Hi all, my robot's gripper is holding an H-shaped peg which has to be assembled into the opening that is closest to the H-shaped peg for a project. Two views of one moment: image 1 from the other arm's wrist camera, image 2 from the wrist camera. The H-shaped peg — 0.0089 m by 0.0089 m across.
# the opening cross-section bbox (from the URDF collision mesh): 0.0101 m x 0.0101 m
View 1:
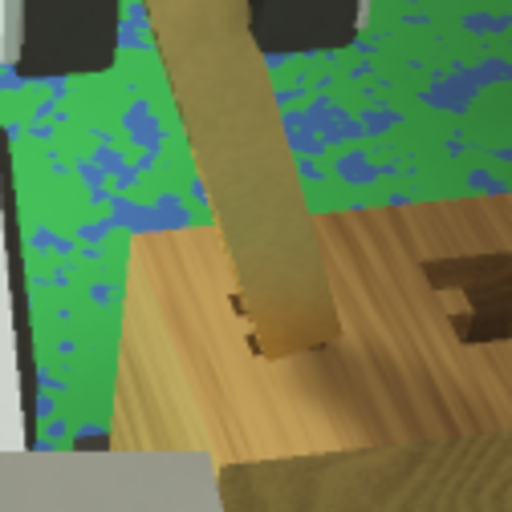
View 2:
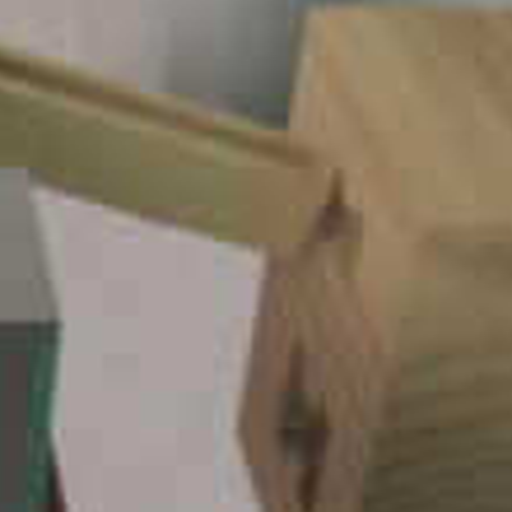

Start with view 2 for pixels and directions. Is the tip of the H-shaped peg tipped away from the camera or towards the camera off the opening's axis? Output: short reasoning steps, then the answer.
If it were straight, the H-shaped peg would be seen about 74° from end-on
It's seen about 62° from end-on
Its rear end leans 74 - 62 = 12° towards the camera, so its tip points away from the camera
Answer: Away
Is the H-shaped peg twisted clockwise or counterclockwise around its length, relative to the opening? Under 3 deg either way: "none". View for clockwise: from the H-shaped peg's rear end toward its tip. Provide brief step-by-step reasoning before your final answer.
Across its tip, its midline runs from (278, 234) to (321, 165)
Matched to the opening, that would run from (278, 234) to (321, 165)
So it's rolled about 0°
Answer: none
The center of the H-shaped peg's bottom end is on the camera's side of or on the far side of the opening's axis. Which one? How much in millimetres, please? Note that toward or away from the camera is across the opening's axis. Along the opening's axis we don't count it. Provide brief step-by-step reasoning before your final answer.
View 2: tip at (299, 200), opening at (342, 228)
View 1: tip at (293, 324), opening at (283, 320)
Let g be the gap along the axis, d the offset away from view 2's camera, and s the offset downward in view 2
s ≈ -2.6 mm
In view 2 it looks 3.9 mm out along the axis: 0.95 g + 0.3 d = 3.9
In view 1 it looks 1.2 mm across the axis (right is positive): 0.86 d + 0.51 s = 1.2
Solving: g = 3.2 mm, d = 2.9 mm
Answer: 2.9 mm to the far side
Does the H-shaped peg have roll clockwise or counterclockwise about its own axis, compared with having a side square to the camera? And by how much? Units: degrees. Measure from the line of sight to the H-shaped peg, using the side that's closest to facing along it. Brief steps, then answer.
Across its tip, its midline runs from (278, 234) to (321, 165)
Square to the camera, that would run from (286, 243) to (312, 157)
So it's rolled about 29° clockwise
Answer: 29 deg clockwise
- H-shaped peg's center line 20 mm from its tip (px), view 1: (254, 199)
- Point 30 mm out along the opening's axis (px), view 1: (319, 112)
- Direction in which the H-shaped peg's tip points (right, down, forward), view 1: [0.33, 0.68, 0.65]
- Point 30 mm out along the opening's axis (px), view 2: (28, 223)
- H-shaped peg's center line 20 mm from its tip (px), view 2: (113, 143)
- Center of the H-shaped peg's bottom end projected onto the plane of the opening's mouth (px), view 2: (332, 200)
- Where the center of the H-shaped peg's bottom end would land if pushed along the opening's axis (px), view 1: (289, 344)
